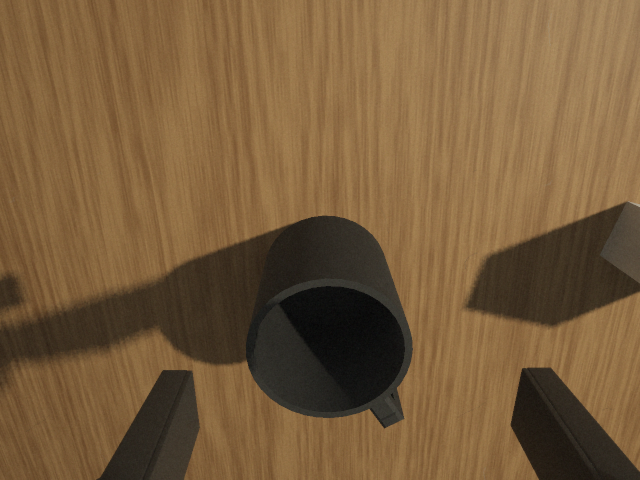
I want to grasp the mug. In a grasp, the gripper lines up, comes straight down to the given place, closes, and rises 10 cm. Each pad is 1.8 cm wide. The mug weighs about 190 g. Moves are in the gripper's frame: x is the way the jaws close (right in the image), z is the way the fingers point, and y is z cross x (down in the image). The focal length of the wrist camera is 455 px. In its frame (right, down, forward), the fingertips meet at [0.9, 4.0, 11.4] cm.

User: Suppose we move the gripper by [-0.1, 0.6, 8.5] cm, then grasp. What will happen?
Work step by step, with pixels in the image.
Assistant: Open fingertips: [242, 270] and [429, 270]
Their height above the table: 7.2 cm
Way in: clear.
The fingers overlap it by 0.7 cm from their tips.
They meet a corner or a slope.
That's too steep for friction to hold.
Answer: It slips out as the fingers close.

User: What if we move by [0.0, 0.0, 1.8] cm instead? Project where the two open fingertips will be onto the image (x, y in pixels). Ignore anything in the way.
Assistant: [211, 356] and [490, 354]

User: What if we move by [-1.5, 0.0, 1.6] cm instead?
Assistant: [157, 360] and [440, 358]

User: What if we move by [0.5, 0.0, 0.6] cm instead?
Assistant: [220, 383] and [525, 381]

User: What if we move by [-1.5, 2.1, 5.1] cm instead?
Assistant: [195, 349] and [411, 348]

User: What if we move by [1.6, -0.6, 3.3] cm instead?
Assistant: [270, 310] and [525, 308]

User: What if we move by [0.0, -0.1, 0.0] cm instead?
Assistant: [195, 395] and [516, 392]
